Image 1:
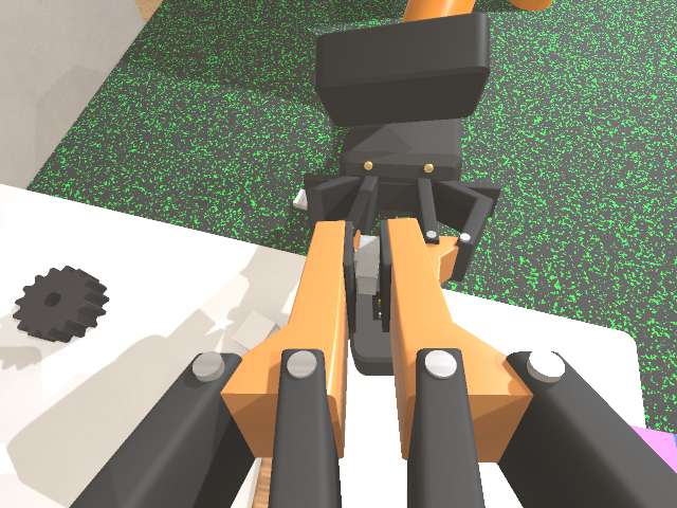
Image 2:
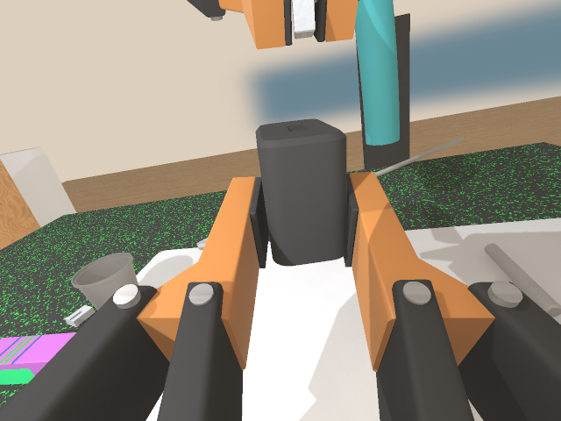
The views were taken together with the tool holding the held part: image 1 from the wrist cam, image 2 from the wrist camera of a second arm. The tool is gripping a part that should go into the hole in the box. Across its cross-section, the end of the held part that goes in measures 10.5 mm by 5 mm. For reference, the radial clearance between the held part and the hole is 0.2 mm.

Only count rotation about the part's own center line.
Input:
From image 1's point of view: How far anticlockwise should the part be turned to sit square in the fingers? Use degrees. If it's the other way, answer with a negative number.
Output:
8
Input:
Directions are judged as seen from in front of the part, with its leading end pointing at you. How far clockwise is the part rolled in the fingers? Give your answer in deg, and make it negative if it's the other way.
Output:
-8
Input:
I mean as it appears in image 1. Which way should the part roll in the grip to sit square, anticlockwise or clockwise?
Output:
anticlockwise
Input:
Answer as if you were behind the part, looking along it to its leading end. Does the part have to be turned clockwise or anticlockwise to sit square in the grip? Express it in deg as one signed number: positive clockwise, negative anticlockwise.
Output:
-8
